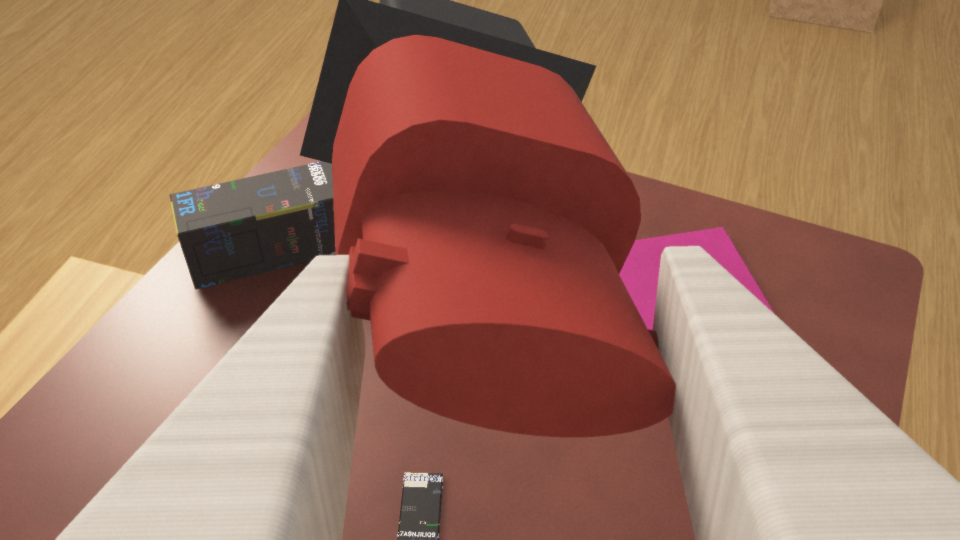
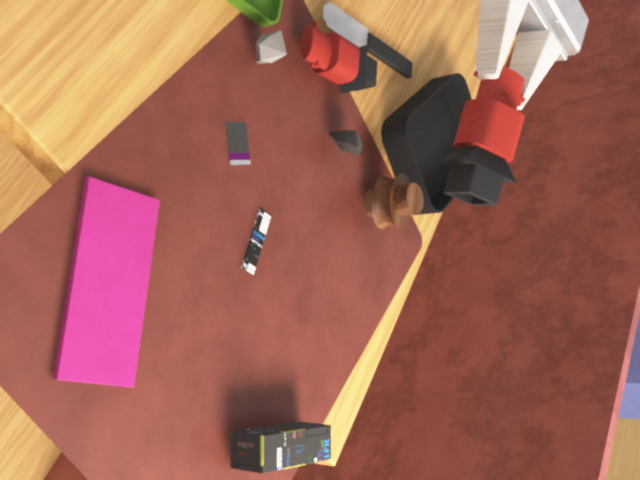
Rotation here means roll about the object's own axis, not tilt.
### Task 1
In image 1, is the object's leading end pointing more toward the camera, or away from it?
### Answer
Away
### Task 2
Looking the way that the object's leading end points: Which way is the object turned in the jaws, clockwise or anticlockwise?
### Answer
Clockwise
